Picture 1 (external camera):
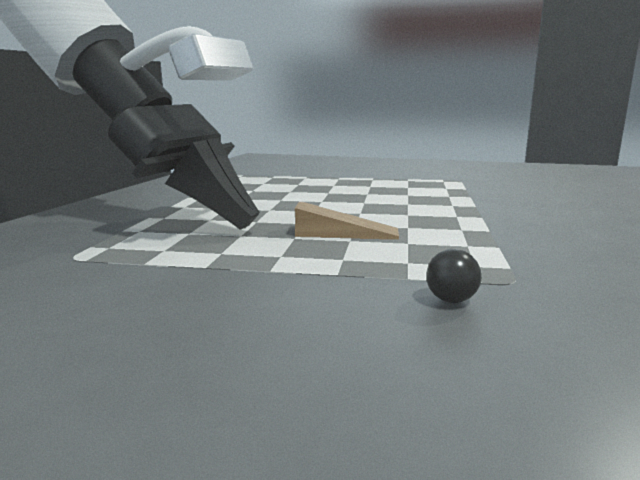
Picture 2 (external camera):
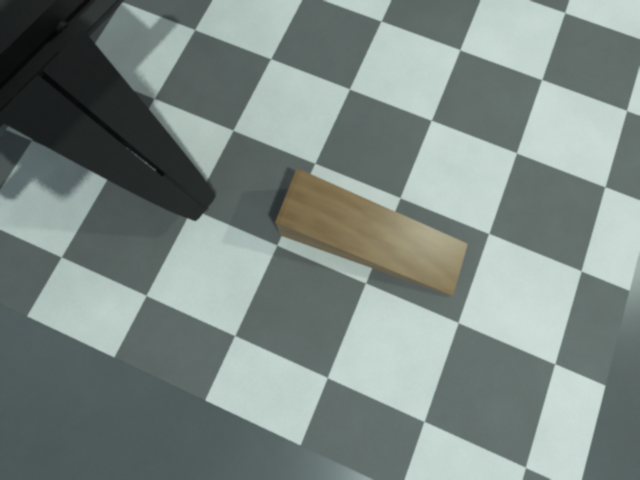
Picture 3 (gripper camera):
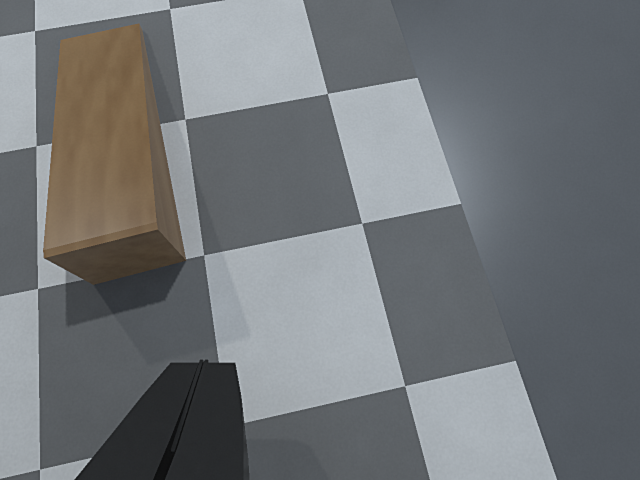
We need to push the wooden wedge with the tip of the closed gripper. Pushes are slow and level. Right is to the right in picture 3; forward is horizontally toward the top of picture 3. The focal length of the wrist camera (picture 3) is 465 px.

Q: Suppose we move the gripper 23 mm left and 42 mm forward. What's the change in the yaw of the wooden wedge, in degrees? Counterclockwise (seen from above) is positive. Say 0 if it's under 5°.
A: 0

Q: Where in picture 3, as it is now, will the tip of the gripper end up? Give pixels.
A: (135, 220)

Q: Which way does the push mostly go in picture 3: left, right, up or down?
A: up

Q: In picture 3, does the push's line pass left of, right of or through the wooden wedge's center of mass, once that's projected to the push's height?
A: Through it
